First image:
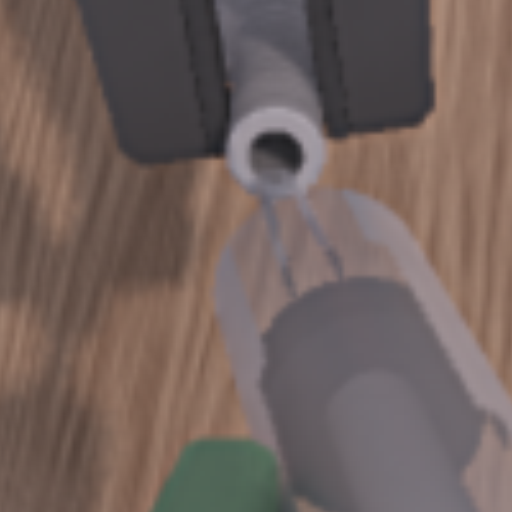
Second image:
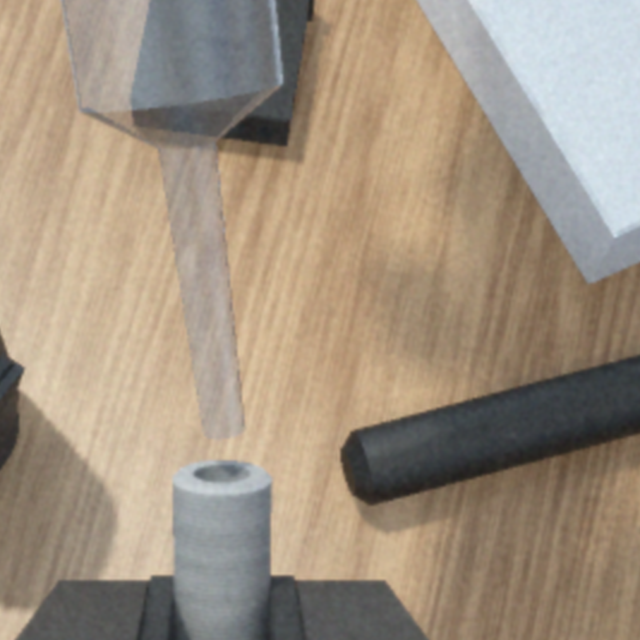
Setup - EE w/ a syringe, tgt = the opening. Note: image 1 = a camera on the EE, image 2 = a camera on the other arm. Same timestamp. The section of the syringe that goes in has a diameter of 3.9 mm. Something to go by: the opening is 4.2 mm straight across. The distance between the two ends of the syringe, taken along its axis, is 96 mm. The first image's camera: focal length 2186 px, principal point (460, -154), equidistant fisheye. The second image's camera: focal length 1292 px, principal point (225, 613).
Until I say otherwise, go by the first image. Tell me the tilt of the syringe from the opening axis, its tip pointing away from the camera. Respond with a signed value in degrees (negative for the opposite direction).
2
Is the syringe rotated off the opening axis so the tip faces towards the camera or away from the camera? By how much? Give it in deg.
Away, 2°
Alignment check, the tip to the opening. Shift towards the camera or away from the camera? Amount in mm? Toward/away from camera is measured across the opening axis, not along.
Towards, 2 mm
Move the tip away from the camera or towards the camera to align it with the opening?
Towards
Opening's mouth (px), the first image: (275, 156)
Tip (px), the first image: (276, 187)
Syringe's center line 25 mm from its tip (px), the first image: (324, 300)
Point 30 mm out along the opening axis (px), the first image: (275, 308)
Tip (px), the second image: (224, 432)
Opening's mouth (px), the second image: (222, 473)
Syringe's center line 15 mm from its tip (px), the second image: (196, 220)
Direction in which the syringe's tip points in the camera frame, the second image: [0.12, 0.89, 0.43]
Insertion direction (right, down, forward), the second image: [0.00, 0.91, 0.41]
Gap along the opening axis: 3 mm
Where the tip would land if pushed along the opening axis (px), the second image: (224, 466)
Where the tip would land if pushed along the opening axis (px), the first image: (276, 176)
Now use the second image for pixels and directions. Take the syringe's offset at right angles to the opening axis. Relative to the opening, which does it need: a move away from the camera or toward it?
toward
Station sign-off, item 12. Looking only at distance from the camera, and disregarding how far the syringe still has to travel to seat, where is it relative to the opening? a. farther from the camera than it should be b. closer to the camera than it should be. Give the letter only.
a
